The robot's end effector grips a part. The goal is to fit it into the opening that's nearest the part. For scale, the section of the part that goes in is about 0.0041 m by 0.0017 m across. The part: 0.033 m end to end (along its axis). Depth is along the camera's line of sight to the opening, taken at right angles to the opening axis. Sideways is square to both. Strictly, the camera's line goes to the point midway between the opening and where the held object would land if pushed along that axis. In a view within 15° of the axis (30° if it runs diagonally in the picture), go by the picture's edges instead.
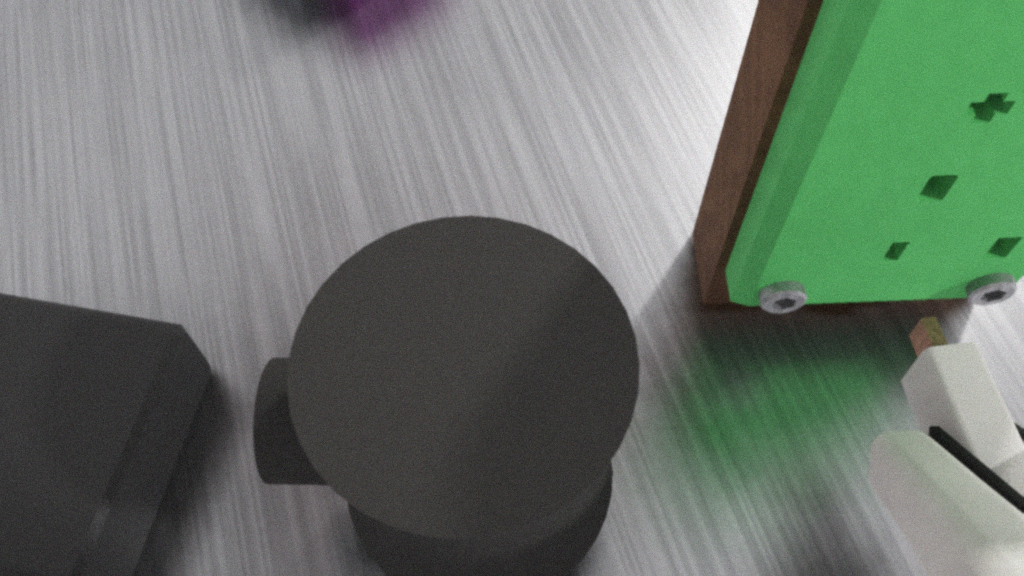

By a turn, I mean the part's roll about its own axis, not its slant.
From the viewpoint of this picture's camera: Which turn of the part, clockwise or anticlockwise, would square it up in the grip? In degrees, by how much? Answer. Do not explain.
0 deg

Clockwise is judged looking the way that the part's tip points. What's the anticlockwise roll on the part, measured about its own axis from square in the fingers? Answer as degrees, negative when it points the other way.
0
